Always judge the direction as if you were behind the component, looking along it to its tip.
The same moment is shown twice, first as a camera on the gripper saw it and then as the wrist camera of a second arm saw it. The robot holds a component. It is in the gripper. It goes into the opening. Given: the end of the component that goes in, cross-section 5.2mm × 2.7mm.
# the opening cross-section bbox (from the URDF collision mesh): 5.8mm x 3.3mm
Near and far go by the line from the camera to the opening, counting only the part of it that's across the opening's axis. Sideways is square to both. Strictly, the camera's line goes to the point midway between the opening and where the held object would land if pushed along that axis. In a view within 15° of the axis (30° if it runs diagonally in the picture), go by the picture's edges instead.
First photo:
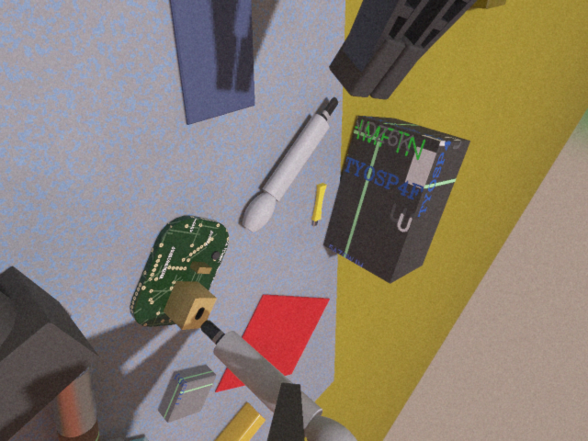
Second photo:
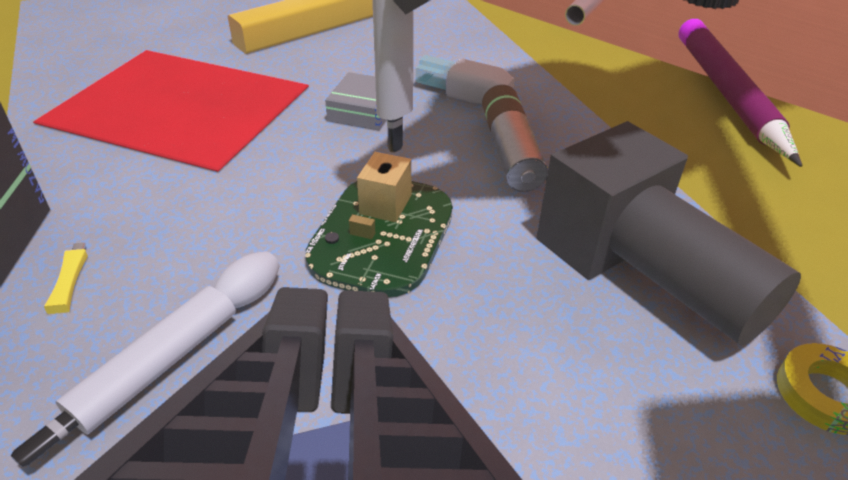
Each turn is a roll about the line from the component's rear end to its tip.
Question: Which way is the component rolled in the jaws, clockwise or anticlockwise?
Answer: Anticlockwise

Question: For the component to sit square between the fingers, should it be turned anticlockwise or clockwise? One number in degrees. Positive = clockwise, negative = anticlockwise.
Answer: 29.7
